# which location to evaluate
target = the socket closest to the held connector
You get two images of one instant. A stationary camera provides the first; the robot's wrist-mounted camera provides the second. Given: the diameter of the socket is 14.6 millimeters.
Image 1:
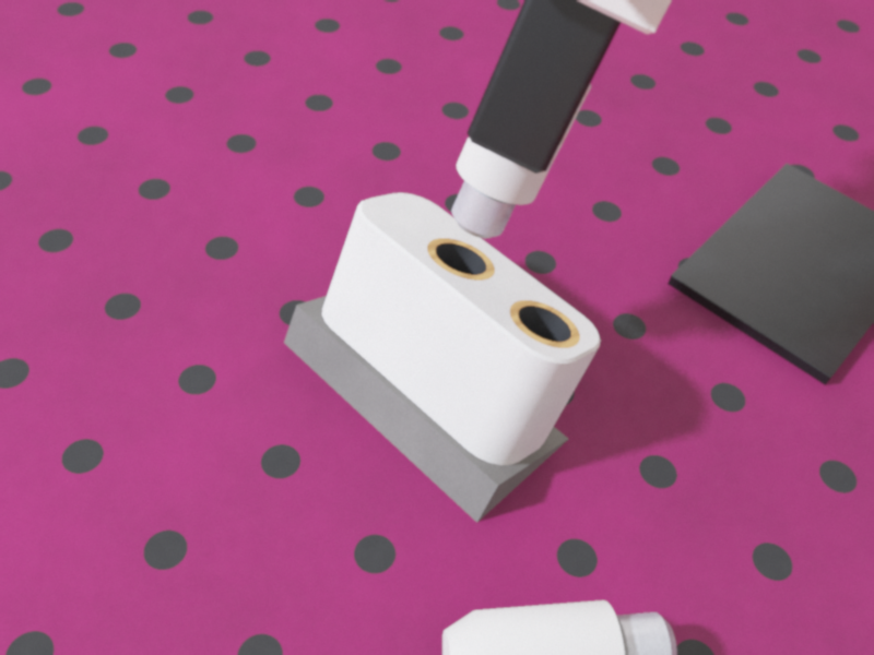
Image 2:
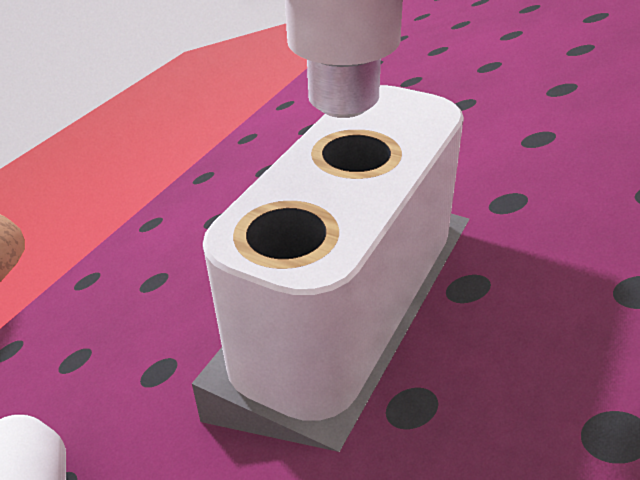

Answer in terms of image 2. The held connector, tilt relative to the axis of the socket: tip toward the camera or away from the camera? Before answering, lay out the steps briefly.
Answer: Tip at (343, 105)
10 mm back along its center line: (343, 58)
If it were straight, that would be at (343, 58)
The difference has a component of 0.6 px toward the camera
At about 2.27 px/mm, that's 0.6 / 2.27 = 0.3 mm
Its back end leans asin(0.3 / 10) = 2° that way, so its tip points away from the camera
Answer: Away
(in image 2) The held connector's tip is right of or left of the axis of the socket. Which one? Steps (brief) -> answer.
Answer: Tip at (343, 105), socket at (356, 152)
Gap along the axis ≈ 11.2 mm
Pushed straight in, it lands at (344, 152)
Its miss has a component of 12.3 px left
Scale that way ≈ 4.73 px/mm
Offset = 12.3 / 4.73 = 2.6 mm
Answer: Left
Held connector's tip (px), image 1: (474, 227)
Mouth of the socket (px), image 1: (461, 258)
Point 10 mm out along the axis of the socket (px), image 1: (474, 227)
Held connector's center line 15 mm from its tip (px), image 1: (497, 176)
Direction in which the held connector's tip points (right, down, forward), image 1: [-0.36, 0.76, 0.54]
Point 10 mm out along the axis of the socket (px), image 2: (356, 110)
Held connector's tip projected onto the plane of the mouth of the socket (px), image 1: (458, 262)
